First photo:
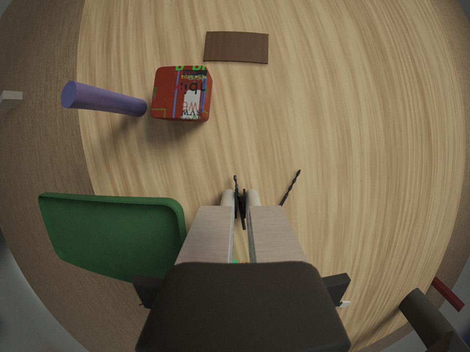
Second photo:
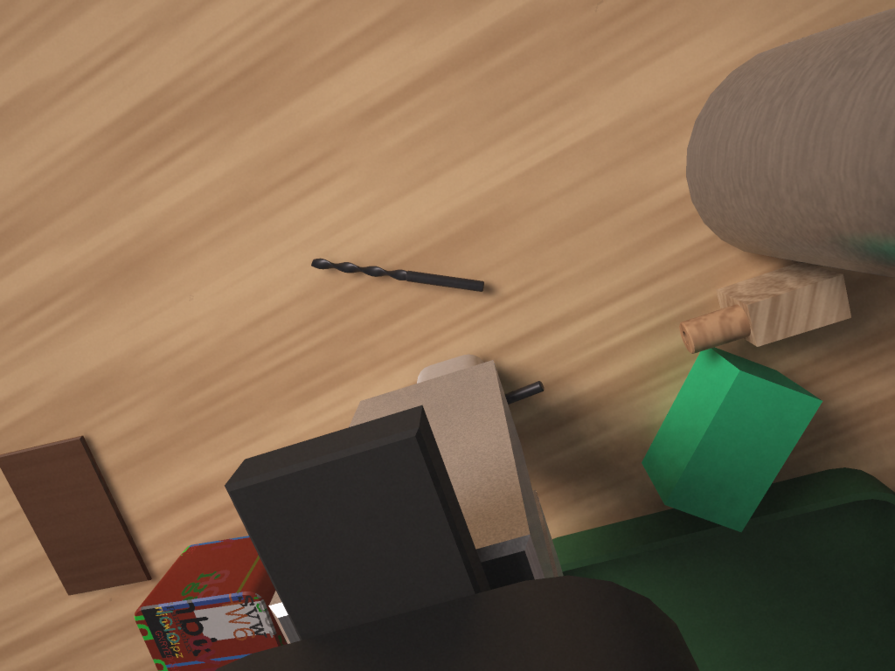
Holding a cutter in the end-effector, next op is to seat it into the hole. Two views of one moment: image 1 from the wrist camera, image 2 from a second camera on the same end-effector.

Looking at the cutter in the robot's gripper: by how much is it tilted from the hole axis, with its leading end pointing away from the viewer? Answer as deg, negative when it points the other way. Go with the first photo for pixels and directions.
-11
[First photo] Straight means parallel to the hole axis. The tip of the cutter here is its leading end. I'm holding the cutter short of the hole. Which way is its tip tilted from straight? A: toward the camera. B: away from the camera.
A
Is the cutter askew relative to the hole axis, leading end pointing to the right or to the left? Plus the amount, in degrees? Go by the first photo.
right, 8 degrees
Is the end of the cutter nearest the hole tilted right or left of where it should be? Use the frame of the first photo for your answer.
right
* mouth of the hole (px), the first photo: (245, 263)
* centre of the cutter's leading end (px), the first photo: (244, 229)
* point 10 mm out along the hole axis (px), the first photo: (245, 255)
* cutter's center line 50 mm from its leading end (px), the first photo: (234, 176)
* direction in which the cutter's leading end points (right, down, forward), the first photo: [0.18, 0.98, 0.03]
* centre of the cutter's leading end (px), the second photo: (542, 385)
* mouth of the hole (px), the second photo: (685, 338)
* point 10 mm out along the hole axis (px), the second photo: (649, 350)
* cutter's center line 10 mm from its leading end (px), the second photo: (510, 397)
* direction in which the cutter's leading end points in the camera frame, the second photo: [0.85, -0.38, -0.36]
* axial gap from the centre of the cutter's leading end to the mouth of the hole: 41 mm
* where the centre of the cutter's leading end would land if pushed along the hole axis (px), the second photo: (686, 339)
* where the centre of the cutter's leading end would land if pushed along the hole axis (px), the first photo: (245, 263)
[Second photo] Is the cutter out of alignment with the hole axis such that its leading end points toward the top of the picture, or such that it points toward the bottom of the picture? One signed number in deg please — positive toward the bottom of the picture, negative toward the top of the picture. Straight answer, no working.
-3
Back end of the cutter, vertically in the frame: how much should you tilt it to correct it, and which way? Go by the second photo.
3°, up
